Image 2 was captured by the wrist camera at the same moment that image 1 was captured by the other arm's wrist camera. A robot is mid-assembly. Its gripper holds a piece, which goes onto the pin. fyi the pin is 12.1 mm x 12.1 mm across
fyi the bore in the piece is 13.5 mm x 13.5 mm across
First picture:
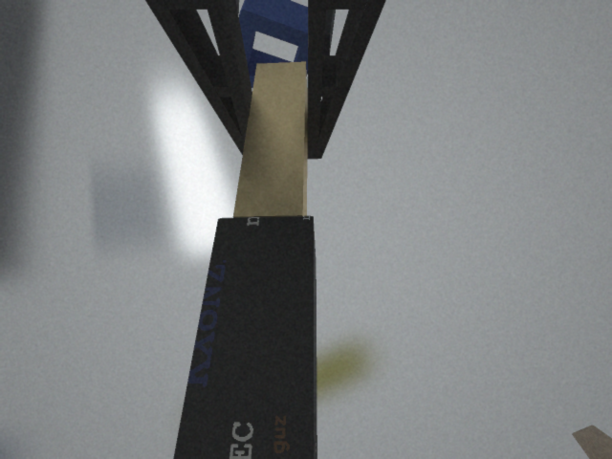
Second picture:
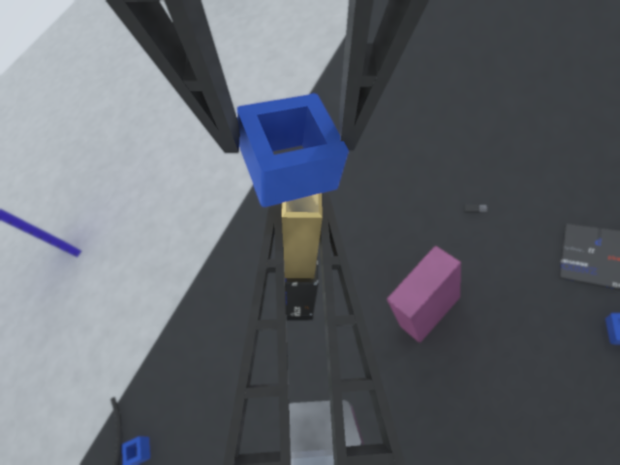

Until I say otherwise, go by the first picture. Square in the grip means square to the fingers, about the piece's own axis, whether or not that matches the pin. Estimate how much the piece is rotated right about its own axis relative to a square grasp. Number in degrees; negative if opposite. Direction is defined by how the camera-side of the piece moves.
20
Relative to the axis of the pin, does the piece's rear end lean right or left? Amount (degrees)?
Right, 4°
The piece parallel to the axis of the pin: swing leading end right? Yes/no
Yes
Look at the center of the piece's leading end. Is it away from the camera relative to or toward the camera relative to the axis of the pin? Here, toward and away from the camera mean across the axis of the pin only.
Away
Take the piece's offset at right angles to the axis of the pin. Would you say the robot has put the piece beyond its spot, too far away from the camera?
Yes
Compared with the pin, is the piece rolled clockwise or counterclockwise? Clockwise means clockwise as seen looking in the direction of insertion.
Counterclockwise
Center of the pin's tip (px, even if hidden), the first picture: [283, 82]
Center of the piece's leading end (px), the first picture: [271, 61]
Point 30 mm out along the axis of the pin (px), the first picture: [288, 24]
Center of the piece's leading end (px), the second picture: [288, 167]
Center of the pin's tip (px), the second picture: [302, 198]
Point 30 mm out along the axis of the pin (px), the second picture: [305, 124]
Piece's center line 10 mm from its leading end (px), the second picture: [290, 141]
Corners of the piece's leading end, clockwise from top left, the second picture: [238, 146], [310, 132], [339, 189], [262, 208]
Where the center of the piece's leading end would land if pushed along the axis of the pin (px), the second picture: [288, 194]
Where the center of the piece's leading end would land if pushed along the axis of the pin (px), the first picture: [268, 87]
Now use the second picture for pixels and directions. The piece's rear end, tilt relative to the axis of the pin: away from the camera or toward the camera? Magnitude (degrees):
0°
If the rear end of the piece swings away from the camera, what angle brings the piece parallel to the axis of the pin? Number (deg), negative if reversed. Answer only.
0
